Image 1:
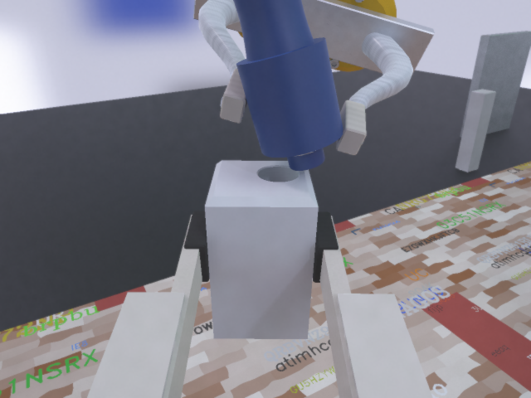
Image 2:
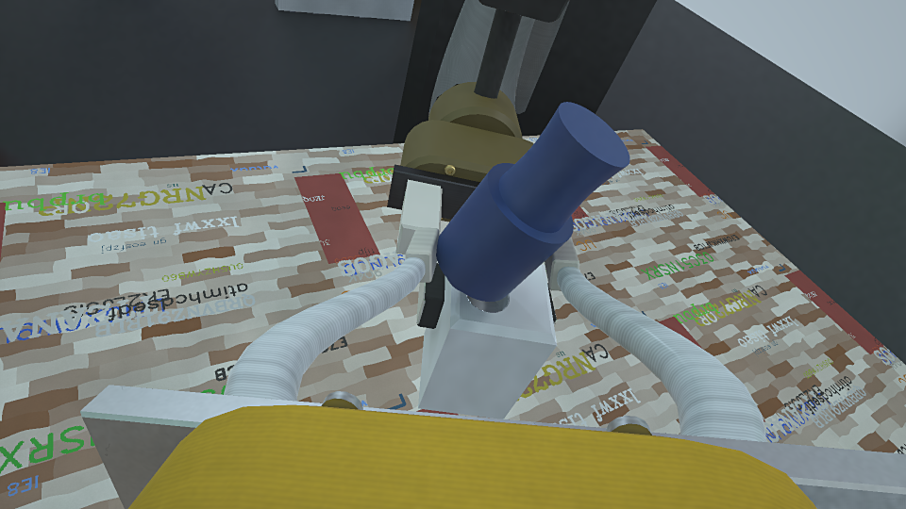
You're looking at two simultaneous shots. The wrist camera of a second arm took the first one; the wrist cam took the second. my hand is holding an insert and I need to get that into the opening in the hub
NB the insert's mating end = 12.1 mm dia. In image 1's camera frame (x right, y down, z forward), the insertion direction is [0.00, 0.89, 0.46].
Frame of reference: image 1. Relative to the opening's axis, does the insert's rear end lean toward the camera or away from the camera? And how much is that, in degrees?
1.0° away
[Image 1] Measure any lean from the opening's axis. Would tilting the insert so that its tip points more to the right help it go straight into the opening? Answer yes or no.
no
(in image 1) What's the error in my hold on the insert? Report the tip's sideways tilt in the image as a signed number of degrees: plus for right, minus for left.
16.1°
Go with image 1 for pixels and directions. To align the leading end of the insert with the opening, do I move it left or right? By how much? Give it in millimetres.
9.7 mm left
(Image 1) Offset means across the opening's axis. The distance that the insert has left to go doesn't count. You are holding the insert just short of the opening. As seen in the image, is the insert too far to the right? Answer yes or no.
Yes
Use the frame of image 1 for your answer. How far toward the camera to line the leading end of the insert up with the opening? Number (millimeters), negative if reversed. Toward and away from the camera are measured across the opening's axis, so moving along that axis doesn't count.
-0.6
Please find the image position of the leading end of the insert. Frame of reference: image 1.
(307, 163)
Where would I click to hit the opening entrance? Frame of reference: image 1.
(278, 173)
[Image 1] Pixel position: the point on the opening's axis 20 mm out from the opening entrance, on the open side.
(279, 115)
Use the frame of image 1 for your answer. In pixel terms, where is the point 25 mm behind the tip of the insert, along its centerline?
(289, 89)
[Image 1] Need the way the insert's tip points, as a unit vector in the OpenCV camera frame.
[0.27, 0.87, 0.41]
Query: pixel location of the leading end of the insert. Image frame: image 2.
(461, 277)
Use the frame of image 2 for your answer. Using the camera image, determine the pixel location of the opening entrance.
(487, 294)
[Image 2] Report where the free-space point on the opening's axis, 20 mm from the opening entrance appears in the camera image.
(507, 251)
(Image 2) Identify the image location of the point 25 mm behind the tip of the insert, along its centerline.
(507, 228)
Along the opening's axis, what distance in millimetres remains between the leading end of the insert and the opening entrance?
4.2 mm
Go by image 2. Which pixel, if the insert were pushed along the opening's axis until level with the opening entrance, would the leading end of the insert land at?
(458, 285)
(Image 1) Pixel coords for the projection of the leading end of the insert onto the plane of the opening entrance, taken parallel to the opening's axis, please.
(306, 175)
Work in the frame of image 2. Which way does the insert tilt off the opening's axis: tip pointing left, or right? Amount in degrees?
15.9° left
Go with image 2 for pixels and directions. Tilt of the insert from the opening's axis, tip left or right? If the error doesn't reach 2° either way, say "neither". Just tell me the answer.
left
